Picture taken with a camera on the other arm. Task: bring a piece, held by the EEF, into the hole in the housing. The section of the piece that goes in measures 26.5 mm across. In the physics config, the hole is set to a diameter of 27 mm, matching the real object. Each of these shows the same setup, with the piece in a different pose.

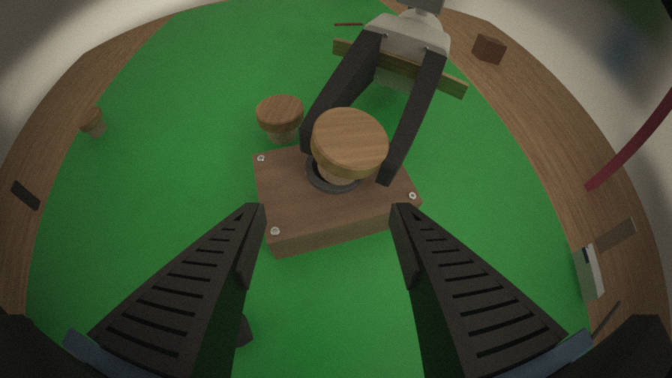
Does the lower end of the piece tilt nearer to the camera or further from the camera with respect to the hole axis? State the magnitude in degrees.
6° further

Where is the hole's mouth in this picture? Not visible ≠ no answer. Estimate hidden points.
[335, 164]

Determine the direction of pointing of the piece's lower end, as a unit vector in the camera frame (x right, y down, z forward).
[-0.18, 0.40, 0.90]

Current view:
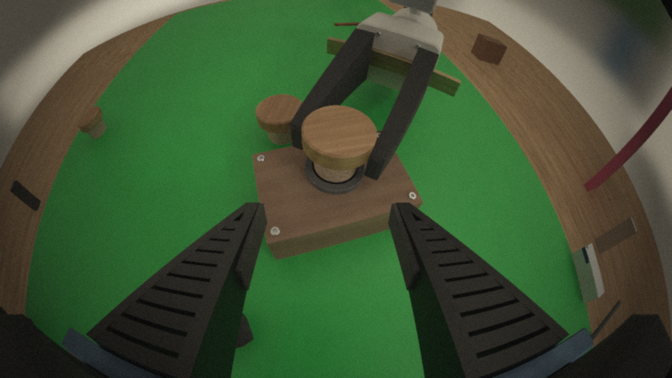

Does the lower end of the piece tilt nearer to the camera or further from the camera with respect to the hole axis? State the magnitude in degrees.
0°

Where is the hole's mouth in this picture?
[335, 164]

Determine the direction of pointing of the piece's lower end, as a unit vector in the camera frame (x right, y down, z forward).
[-0.05, 0.52, 0.85]

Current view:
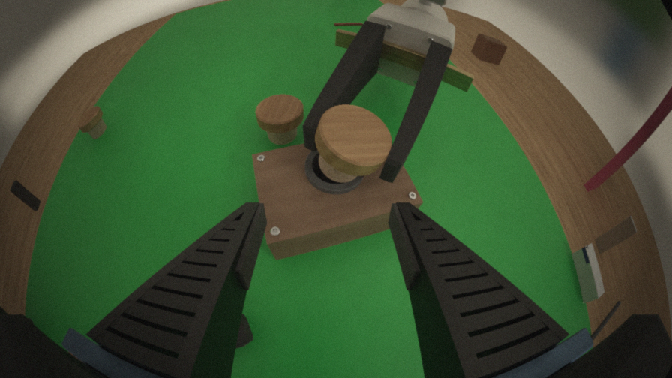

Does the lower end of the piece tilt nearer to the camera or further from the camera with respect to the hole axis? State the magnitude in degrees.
4° further

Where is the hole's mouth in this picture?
[335, 164]

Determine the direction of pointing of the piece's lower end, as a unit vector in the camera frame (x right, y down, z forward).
[-0.26, 0.41, 0.88]

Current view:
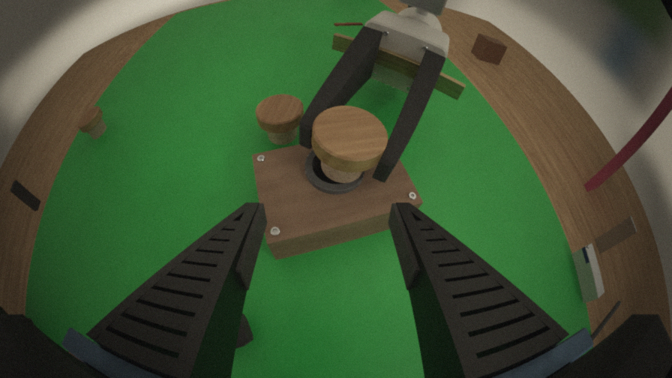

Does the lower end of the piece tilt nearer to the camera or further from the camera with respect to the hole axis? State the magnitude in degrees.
1° further

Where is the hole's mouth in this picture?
[335, 164]

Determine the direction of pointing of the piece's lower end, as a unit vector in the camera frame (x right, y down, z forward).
[-0.10, 0.49, 0.87]

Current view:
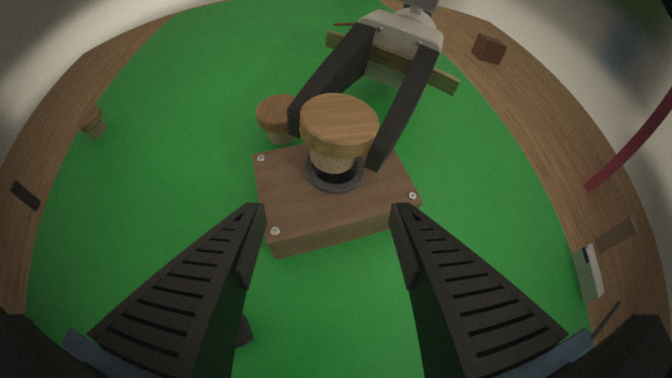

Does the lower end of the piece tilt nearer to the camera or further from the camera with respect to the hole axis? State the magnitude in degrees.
1° nearer

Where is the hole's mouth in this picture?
[335, 164]

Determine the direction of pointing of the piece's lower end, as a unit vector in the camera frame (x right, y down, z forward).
[-0.11, 0.53, 0.84]
